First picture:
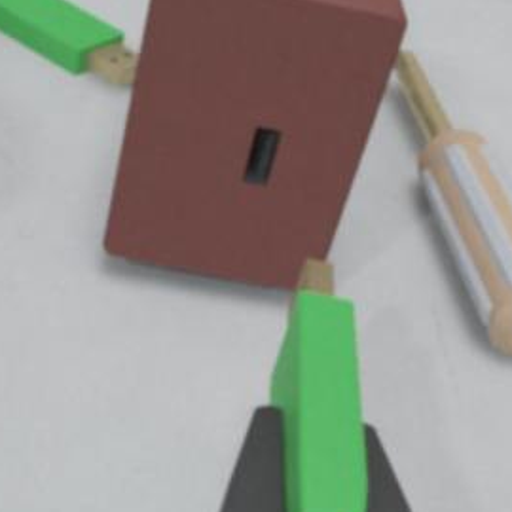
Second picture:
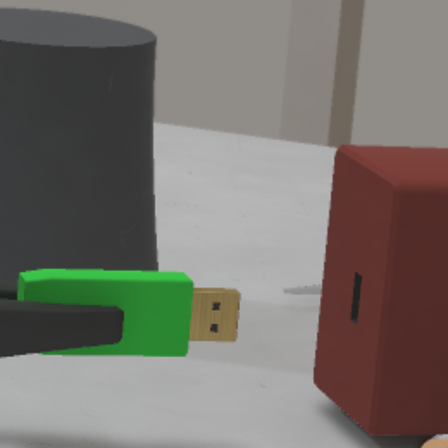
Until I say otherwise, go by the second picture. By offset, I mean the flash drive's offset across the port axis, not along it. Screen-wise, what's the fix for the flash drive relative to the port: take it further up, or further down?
Take it further up on the screen.

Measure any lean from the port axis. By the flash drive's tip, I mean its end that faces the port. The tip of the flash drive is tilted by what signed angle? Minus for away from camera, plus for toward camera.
+2°

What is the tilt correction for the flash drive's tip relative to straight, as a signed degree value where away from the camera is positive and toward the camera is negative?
+2°

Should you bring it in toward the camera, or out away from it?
Out away from it
